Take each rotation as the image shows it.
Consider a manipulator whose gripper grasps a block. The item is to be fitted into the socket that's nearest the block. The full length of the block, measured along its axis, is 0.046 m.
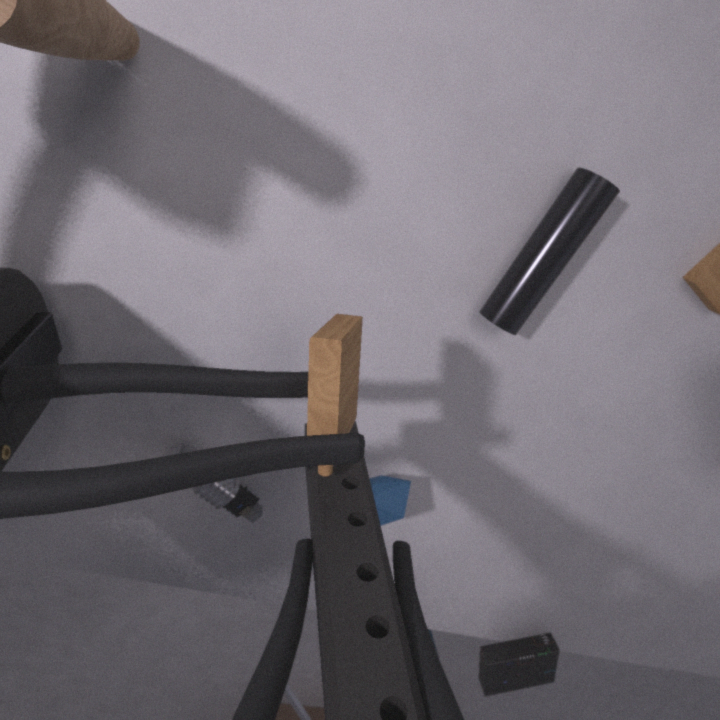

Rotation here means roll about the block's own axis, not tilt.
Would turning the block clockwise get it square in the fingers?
no
